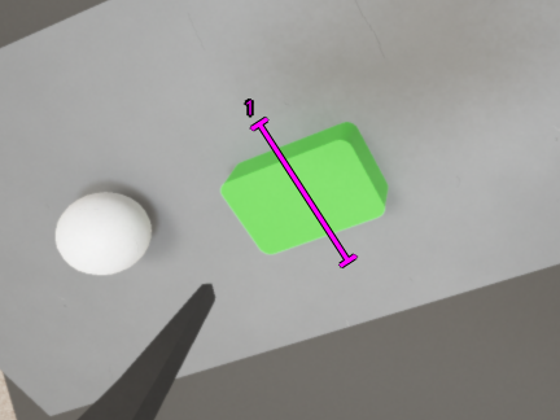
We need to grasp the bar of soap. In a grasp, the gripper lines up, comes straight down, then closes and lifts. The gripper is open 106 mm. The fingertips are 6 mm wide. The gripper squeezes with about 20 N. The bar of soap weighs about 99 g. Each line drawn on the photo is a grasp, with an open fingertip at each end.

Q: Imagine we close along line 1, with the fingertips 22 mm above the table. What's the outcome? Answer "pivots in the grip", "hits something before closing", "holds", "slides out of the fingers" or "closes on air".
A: holds
